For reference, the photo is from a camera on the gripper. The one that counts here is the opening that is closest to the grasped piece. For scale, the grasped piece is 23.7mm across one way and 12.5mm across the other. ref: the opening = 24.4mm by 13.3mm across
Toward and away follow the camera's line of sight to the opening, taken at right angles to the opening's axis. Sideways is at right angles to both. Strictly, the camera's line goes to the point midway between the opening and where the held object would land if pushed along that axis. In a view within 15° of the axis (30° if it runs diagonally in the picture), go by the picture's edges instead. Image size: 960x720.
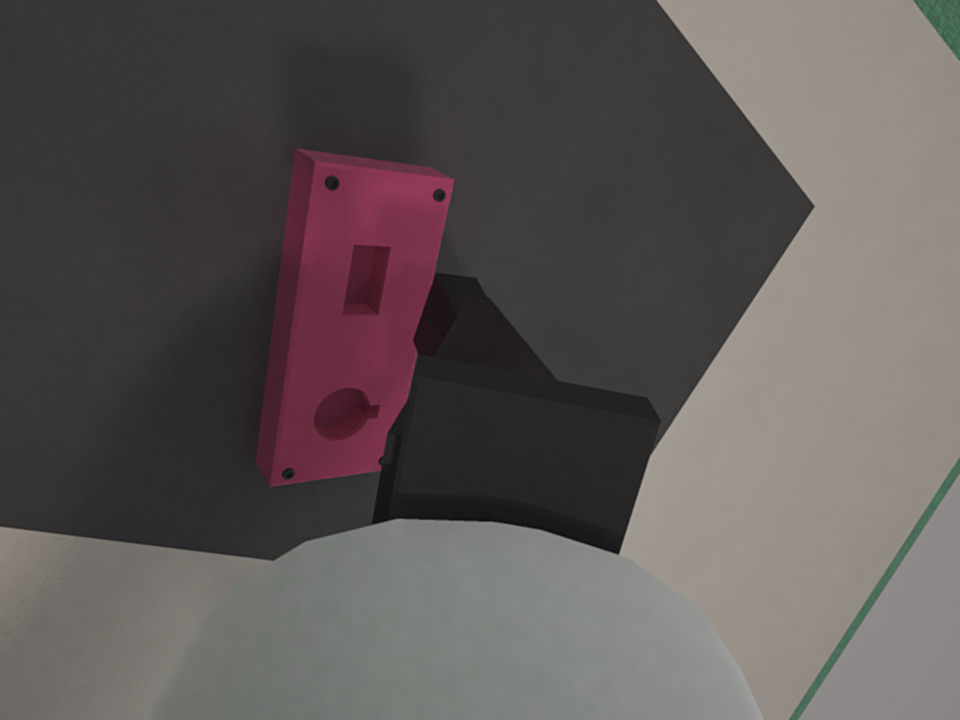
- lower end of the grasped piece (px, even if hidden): (443, 308)
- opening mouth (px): (366, 281)
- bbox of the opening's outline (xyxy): [342, 244, 391, 315]
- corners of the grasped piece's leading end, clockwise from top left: (436, 273), (473, 278), (449, 340), (414, 337)
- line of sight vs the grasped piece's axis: 39°
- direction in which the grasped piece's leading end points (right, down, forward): [-0.31, -0.62, 0.72]
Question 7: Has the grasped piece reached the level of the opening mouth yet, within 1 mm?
no
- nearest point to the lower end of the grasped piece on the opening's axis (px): (423, 329)
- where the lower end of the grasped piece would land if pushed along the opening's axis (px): (384, 262)
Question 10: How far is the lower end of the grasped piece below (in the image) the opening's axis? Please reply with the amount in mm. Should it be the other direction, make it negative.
-8.4
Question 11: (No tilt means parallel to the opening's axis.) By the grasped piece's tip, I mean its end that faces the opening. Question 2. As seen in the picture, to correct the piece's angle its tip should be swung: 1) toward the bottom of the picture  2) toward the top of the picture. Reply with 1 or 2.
1
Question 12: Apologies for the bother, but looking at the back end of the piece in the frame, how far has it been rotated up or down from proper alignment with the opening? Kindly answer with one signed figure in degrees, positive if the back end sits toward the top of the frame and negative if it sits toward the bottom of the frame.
-17°
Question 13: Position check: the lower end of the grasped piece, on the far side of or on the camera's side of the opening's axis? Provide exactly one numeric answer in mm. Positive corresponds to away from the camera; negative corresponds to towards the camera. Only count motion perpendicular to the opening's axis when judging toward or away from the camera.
0.7
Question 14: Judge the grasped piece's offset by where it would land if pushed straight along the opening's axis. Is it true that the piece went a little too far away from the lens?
Yes
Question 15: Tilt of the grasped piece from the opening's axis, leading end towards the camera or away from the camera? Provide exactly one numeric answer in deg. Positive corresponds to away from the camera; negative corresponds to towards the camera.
2
